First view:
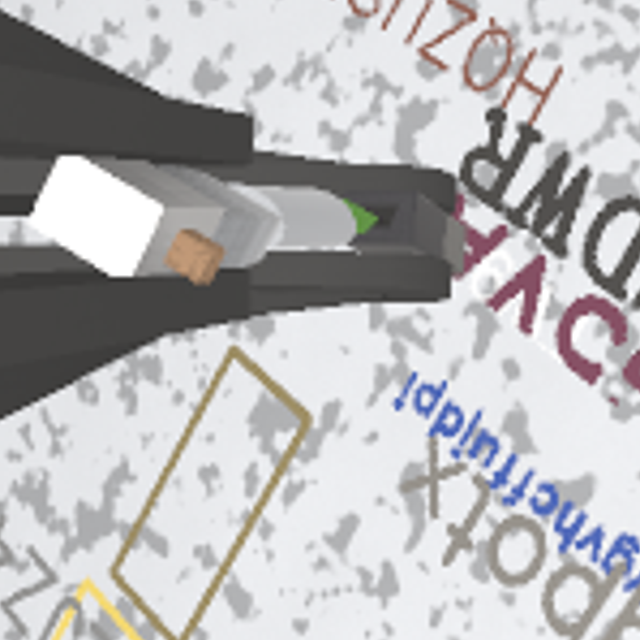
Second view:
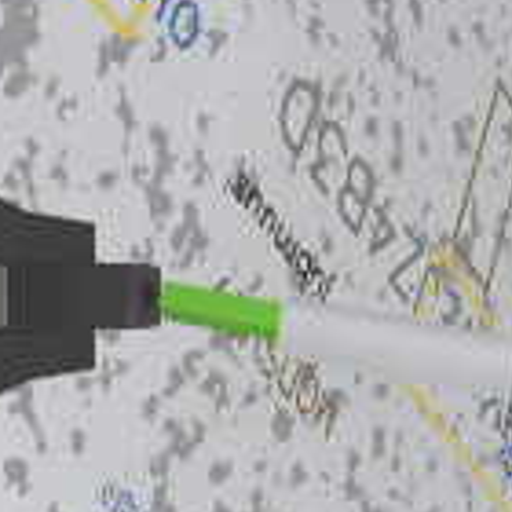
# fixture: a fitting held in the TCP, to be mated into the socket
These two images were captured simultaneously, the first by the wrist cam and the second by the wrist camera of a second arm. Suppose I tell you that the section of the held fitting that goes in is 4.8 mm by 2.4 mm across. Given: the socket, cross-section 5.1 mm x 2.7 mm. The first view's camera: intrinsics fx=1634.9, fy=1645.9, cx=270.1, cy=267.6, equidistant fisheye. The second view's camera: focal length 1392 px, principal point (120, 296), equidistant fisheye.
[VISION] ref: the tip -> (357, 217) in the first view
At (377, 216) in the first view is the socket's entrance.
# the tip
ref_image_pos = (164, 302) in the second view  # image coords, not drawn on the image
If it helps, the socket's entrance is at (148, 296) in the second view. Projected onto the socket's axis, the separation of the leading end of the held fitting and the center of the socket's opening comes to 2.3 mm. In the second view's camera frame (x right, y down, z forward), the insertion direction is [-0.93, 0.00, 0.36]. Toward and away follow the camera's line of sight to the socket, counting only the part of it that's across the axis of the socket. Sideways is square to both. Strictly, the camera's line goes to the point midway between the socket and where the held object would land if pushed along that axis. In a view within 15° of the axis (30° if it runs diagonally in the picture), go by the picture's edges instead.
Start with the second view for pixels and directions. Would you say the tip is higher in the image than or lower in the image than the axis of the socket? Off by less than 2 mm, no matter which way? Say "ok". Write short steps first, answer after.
Tip at (164, 302), socket at (148, 296)
Gap along the axis ≈ 2.3 mm
Pushed straight in, it lands at (142, 302)
Its miss has a component of 6.0 px down in the image
Scale that way ≈ 9.83 px/mm
Offset = 6.0 / 9.83 = 0.6 mm
Final answer: ok
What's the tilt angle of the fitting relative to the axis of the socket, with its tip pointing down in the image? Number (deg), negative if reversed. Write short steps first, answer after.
Tip at (164, 302)
30 mm back along its center line: (458, 359)
If it were straight, that would be at (463, 302)
The difference has a component of 57.1 px down in the image
At about 10.52 px/mm, that's 57.1 / 10.52 = 5.4 mm
Its rear end leans asin(5.4 / 30) = 10° that way, so its tip points up in the image
Final answer: -10
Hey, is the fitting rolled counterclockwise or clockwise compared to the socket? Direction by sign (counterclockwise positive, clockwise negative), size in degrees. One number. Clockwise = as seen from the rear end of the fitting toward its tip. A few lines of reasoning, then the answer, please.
Across its tip, its midline runs from (161, 312) to (168, 291)
Matched to the socket, that would run from (162, 314) to (166, 290)
So it's rolled about 28° clockwise
Final answer: -28
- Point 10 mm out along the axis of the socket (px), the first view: (350, 200)
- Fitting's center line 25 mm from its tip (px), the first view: (284, 217)
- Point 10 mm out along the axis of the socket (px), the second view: (242, 296)
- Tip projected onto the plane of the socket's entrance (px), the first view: (364, 221)
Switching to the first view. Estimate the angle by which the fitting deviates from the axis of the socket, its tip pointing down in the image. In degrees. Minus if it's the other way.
-9
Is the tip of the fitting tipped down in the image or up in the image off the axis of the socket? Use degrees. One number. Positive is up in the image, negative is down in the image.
9
